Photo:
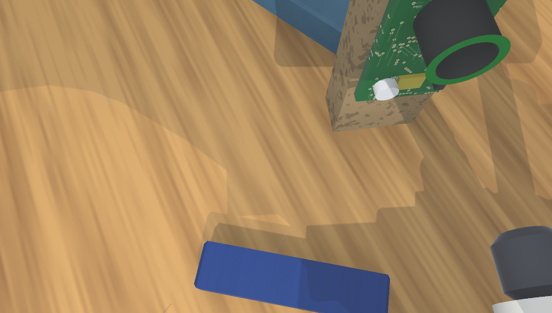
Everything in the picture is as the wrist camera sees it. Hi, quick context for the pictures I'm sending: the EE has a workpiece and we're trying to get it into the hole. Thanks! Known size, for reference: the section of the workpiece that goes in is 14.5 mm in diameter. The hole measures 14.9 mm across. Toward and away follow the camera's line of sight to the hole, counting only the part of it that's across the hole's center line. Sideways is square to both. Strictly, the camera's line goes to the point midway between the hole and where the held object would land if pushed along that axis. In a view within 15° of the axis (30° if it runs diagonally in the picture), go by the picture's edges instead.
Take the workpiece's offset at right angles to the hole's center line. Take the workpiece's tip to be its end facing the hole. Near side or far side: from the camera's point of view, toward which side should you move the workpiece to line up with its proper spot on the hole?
Near side

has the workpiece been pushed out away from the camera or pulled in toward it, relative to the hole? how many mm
pushed out away from the camera, 5 mm

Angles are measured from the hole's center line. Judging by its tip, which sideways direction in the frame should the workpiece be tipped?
Left

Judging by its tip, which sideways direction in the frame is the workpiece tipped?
Right

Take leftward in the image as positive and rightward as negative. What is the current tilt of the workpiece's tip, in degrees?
-2°

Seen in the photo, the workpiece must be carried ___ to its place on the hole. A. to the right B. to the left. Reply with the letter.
A

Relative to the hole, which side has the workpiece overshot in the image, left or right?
Left

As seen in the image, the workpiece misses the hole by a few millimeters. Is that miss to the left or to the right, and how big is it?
To the left, 2 mm

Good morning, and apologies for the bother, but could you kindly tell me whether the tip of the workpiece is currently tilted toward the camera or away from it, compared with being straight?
Away
